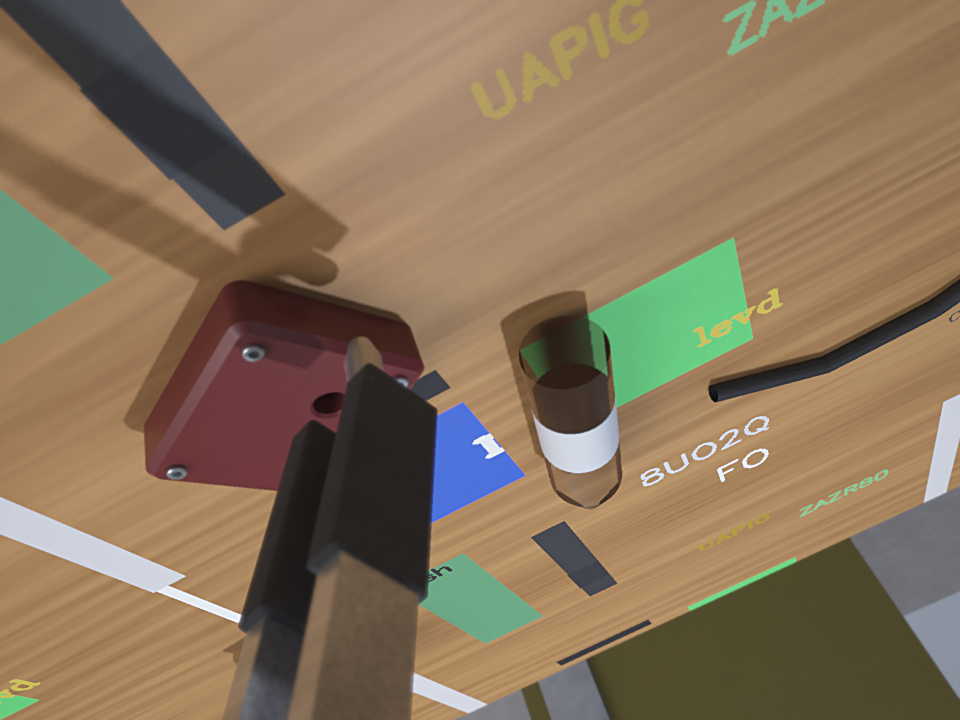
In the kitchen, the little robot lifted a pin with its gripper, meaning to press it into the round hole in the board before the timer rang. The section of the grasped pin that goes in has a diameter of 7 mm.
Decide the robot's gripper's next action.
Swing the pin's tail end 4.7 degrees to the right and 4.4 degrees toward the viewer, pivoting on its tip. Move the pin 0.9 cm to the left and 1.8 cm away from the viewer. Then push it straight in.
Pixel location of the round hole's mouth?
[331, 405]
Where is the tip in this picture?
[359, 343]
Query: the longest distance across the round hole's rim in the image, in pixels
35 px
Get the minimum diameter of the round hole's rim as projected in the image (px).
21 px
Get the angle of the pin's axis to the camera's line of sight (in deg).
52.8 degrees
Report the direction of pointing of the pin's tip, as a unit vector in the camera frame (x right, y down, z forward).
[-0.22, -0.79, 0.57]
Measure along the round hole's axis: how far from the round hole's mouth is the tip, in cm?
0.2 cm
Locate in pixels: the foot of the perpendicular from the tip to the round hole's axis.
[332, 411]
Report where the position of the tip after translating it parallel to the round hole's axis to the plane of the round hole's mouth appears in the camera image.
[358, 337]
